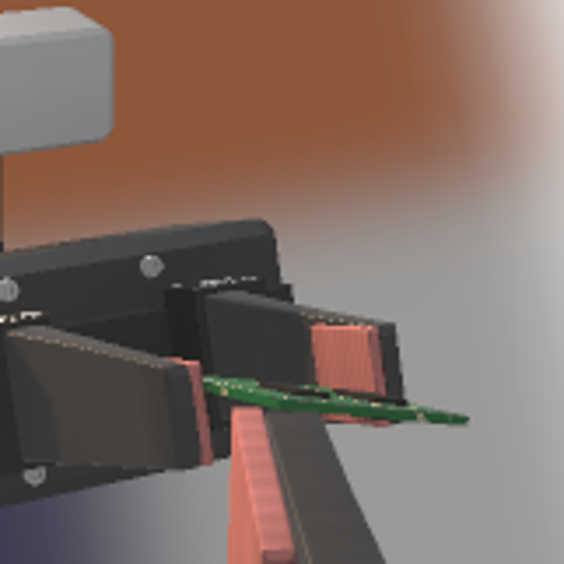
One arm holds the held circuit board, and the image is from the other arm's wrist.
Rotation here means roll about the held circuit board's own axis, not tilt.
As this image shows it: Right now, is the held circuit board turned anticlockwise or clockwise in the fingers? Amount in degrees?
15° clockwise
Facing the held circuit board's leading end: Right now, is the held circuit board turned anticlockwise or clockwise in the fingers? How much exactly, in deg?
15° clockwise
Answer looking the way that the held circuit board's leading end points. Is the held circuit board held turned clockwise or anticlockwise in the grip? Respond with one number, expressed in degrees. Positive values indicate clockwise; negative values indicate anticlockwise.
-15
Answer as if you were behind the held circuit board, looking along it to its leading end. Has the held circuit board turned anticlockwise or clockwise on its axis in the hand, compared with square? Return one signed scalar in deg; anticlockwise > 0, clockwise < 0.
15
